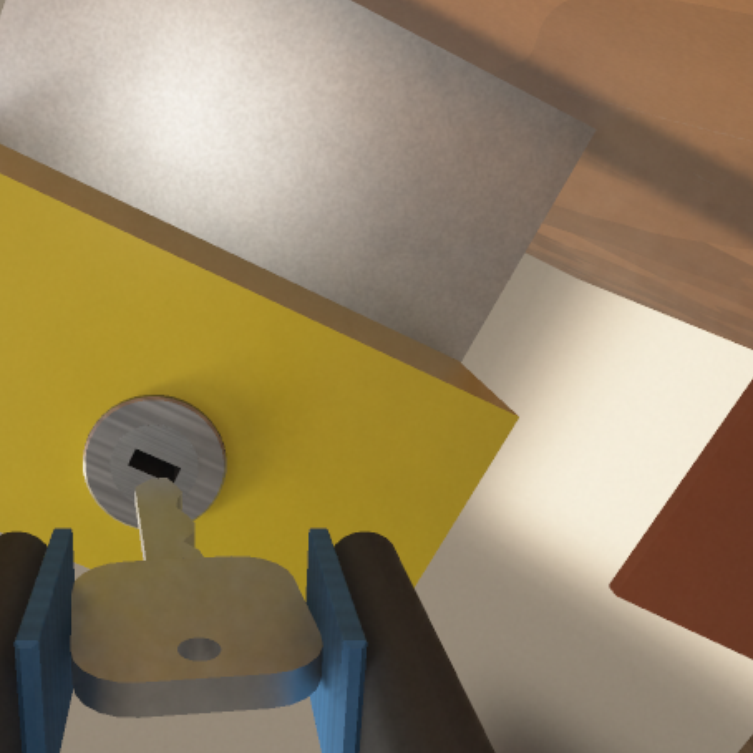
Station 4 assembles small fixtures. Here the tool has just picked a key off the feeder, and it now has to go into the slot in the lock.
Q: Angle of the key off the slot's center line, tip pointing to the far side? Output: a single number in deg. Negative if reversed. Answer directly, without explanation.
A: +1
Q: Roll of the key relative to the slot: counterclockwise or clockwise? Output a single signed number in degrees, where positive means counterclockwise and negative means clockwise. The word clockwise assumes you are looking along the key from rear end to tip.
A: +25
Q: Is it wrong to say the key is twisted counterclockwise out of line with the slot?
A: No
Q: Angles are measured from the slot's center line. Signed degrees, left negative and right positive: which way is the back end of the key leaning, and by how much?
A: +7°
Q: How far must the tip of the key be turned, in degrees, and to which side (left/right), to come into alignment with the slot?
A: 7 degrees, right
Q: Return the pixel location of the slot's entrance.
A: (154, 466)
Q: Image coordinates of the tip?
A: (159, 486)
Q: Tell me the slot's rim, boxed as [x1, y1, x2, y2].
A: [127, 448, 181, 484]
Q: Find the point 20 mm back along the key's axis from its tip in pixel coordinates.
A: (173, 549)
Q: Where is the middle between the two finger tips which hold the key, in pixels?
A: (190, 597)
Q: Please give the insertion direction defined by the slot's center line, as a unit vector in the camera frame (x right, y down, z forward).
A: [0.01, -0.34, 0.94]
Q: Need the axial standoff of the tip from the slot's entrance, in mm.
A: 9
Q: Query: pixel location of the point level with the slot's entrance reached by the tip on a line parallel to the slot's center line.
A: (161, 464)
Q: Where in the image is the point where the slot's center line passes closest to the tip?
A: (151, 489)
